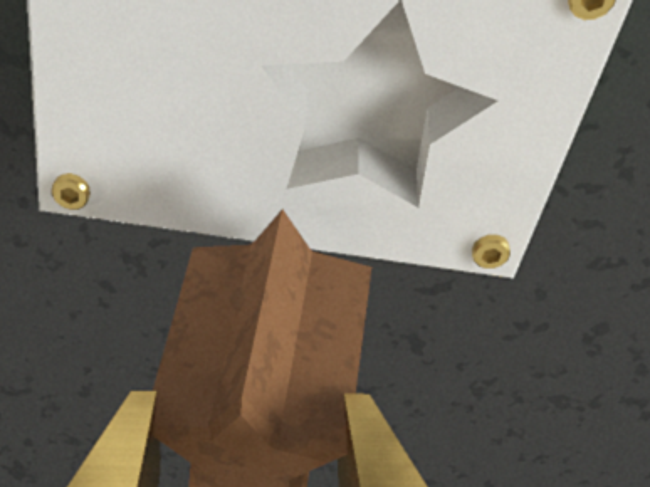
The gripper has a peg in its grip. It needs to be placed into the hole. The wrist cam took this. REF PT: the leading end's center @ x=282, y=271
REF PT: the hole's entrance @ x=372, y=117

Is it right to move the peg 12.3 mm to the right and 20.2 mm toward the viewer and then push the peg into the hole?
No. Tilt the peg's back end 5.2° to the right and 5.9° toward the viewer, pivoting on its leading end. Roll it 6.7° clockwise, as seen from its back end. Then make that move, and guide it straight in.
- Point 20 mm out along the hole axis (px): x=373, y=201
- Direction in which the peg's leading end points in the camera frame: [0.17, -0.80, 0.57]
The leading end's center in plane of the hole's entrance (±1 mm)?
No
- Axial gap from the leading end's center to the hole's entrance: 10.7 mm
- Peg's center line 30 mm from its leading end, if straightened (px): x=269, y=419
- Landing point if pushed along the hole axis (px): x=285, y=228
